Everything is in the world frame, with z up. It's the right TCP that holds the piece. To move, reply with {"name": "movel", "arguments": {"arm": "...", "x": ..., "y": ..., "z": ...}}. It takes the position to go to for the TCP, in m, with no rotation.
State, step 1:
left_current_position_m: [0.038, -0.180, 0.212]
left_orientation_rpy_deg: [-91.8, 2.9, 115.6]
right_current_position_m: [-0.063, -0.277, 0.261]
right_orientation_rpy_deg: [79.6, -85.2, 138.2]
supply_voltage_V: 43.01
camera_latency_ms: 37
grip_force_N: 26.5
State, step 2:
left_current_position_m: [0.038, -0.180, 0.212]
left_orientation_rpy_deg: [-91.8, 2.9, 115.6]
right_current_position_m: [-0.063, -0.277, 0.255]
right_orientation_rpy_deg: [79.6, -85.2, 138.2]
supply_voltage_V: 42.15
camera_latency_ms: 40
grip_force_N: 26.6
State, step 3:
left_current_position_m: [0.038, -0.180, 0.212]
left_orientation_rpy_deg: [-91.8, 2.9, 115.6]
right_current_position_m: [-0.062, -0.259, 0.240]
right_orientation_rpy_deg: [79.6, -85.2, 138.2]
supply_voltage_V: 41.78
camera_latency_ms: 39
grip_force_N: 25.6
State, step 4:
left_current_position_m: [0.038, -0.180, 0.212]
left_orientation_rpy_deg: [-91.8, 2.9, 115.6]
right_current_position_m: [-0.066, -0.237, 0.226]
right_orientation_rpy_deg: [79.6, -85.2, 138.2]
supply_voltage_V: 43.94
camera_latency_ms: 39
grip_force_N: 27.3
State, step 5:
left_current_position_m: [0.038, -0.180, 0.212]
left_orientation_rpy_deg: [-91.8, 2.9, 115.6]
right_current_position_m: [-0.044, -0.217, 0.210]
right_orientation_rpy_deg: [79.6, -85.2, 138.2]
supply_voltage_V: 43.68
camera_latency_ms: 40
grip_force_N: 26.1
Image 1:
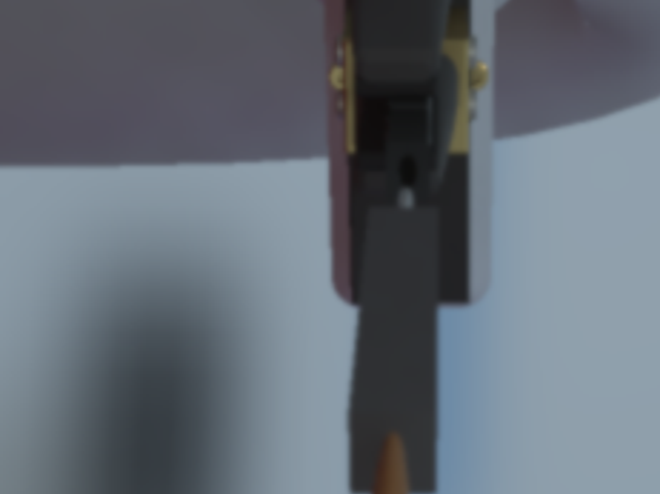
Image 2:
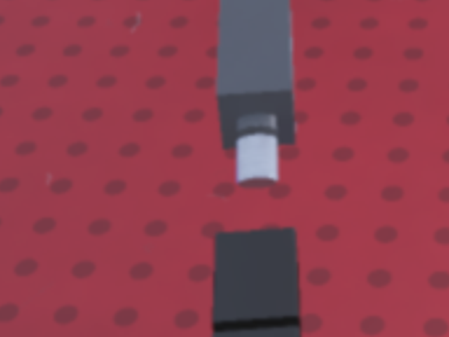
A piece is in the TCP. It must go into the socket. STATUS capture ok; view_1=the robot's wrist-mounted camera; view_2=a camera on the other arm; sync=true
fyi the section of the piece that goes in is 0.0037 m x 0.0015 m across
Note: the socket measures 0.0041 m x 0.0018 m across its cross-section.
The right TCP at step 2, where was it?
[-0.063, -0.277, 0.255]
